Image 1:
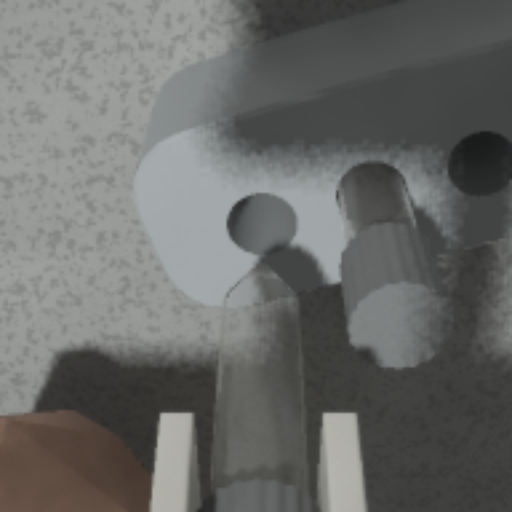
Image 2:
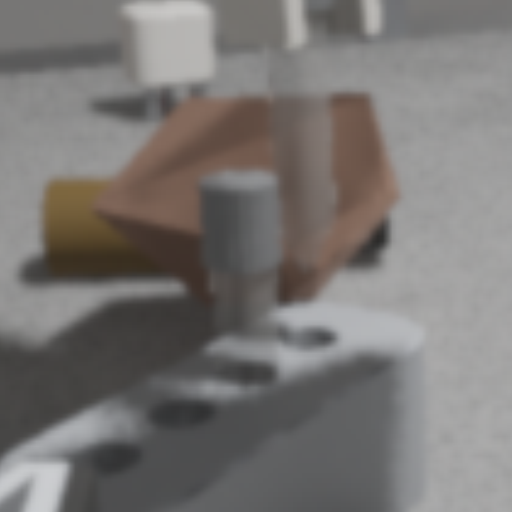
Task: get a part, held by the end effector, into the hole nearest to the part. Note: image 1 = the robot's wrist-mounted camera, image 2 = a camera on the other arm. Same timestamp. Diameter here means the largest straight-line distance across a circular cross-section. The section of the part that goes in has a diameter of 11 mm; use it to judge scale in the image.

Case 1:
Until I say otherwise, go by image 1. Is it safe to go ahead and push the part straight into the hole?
Yes. It's lined up and straight, so guide it straight in.
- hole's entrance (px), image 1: (262, 224)
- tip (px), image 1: (261, 271)
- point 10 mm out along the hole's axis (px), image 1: (262, 257)
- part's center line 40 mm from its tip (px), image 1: (259, 461)
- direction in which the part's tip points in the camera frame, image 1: [0.01, -0.61, 0.79]
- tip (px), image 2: (306, 269)
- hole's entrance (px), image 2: (309, 338)
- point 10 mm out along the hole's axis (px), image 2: (306, 288)
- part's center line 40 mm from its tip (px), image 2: (297, 58)
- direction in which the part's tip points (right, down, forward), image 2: [0.03, 0.97, 0.24]
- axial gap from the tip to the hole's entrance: 13.9 mm
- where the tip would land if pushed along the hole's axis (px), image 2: (309, 338)
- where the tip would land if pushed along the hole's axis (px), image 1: (260, 224)

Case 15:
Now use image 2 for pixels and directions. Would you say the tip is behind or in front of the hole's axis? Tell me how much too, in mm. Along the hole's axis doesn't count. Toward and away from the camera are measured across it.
behind, 0.2 mm
